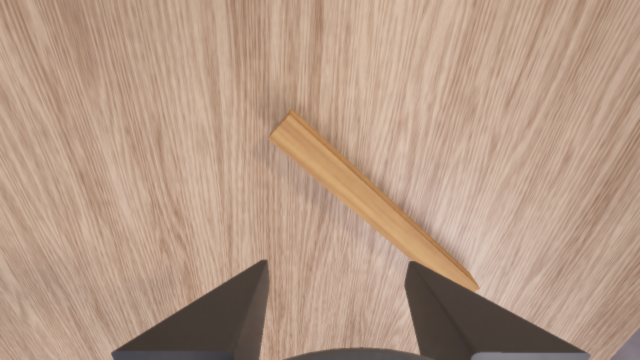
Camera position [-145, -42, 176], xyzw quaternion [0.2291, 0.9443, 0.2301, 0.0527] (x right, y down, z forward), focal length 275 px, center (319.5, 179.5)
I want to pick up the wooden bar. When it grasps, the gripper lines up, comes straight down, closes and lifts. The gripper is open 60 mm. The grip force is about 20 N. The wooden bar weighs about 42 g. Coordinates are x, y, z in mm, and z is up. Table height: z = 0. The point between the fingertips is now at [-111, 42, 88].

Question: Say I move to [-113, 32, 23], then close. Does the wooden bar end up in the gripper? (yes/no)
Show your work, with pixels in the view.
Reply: Open fingertips: [280, 181] and [376, 183]
Their height above the table: 23 mm
Way in: clear.
Between the pads: nothing. They close 7 mm short of it.
Answer: no

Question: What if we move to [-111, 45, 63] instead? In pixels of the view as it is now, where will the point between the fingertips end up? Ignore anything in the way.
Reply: [337, 239]

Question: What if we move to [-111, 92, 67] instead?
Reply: [372, 301]

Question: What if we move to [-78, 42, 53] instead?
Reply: [282, 245]

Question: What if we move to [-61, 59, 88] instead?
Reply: [262, 328]
